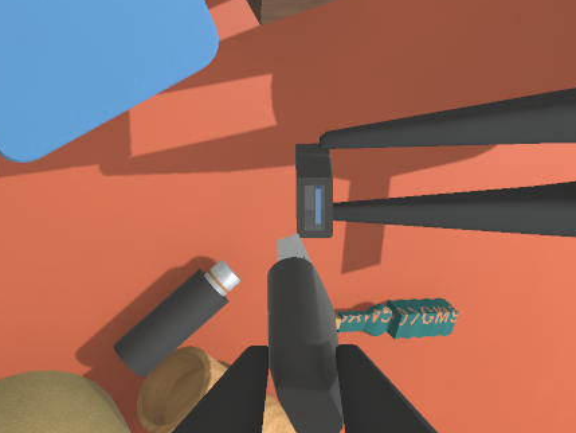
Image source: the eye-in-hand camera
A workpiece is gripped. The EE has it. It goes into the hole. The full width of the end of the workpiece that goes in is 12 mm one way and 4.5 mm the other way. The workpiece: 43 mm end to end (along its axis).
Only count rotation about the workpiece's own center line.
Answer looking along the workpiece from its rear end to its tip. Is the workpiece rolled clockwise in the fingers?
No
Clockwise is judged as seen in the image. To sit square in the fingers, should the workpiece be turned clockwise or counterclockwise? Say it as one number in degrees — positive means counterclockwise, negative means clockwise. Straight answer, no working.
-21
